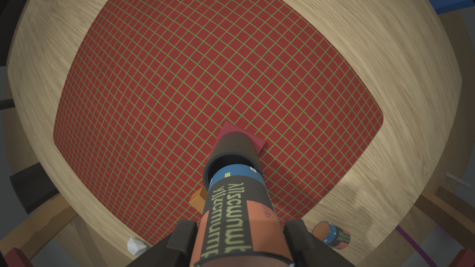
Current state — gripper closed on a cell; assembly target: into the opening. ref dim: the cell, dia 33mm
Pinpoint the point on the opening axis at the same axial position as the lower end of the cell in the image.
(231,189)
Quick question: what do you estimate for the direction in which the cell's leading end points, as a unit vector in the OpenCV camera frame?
[-0.04, -0.19, 0.98]
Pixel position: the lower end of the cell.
(237,189)
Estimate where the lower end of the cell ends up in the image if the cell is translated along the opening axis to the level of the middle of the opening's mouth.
(237,180)
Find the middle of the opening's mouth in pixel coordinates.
(232,180)
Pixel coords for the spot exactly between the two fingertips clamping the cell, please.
(240,235)
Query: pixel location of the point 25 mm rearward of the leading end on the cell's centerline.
(238,215)
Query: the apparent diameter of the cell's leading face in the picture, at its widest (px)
54
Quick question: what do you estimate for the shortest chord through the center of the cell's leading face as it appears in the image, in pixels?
46
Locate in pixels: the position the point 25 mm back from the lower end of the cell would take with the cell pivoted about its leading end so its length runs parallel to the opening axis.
(236,216)
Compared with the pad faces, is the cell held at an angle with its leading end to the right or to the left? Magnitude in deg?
2.5 degrees left
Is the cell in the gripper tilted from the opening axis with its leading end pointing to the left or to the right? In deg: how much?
2.4 degrees left
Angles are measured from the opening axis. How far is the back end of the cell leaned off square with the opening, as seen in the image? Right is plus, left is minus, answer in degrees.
2.4°
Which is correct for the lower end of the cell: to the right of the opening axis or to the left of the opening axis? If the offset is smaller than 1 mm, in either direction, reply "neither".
right
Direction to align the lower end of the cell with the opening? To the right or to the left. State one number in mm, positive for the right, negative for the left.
-3.2
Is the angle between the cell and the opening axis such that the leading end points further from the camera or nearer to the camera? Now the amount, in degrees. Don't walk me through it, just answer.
1.9 degrees further
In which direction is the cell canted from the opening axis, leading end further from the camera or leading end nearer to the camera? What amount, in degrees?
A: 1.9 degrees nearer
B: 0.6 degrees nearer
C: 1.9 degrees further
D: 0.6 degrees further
C
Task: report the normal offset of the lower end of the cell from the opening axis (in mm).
3.2
